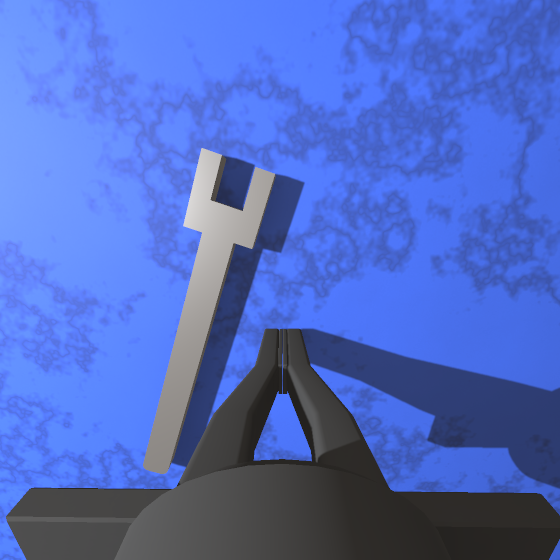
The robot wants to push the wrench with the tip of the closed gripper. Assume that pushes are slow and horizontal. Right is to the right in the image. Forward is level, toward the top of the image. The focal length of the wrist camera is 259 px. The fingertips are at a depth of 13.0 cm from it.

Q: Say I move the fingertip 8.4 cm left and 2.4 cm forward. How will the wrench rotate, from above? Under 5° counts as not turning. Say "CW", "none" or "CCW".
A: CCW

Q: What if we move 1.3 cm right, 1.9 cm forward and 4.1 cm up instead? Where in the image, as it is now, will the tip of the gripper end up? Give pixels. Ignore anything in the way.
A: (321, 345)

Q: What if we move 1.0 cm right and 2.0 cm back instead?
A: (303, 376)
